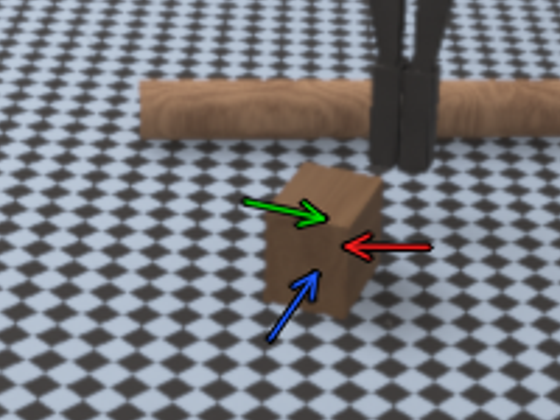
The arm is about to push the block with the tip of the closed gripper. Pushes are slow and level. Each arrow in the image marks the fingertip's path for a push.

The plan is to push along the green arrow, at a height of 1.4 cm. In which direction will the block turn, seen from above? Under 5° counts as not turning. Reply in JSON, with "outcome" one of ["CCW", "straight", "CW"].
{"outcome": "CW"}
